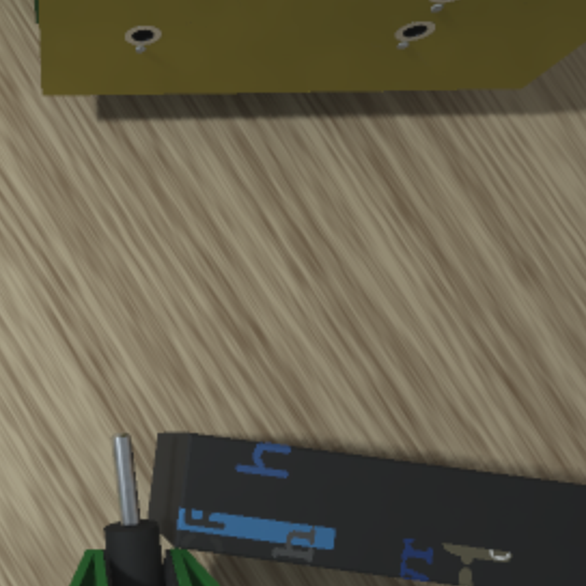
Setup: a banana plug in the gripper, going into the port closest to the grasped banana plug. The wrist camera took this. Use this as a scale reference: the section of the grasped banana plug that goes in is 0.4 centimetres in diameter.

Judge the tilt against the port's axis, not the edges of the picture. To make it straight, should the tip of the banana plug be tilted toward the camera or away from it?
The tip should be tilted 6° away from the camera.
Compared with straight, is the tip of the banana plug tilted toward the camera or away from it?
The tip is tilted 6° toward the camera.
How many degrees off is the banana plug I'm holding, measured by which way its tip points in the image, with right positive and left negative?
-6°
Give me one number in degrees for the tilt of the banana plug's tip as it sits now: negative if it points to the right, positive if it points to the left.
+6°
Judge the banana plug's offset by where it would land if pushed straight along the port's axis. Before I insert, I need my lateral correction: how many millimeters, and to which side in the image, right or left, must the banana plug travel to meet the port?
5.6 mm, right
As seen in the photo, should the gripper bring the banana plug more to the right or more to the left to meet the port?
It should bring it more to the right.
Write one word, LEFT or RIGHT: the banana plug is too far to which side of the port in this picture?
LEFT
